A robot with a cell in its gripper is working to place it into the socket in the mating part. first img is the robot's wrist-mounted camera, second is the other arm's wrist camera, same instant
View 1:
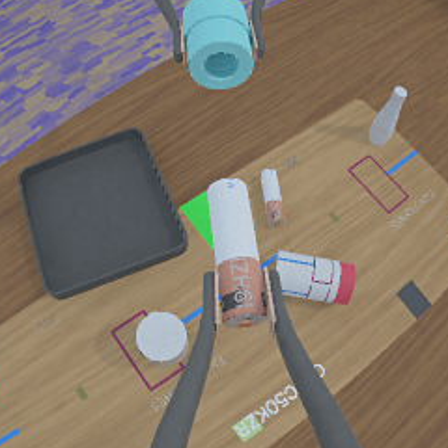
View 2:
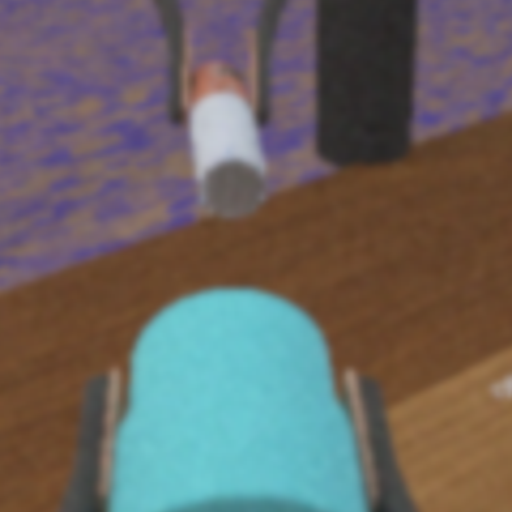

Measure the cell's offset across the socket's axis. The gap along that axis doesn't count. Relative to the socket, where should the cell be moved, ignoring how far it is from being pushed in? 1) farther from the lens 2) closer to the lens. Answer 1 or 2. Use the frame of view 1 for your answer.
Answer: 2

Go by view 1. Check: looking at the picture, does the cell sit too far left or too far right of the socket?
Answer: Too far left

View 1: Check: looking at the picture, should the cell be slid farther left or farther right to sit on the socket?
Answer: Farther right

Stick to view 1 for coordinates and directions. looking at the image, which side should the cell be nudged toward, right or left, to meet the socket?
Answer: right

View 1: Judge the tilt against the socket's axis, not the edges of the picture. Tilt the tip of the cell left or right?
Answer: Right
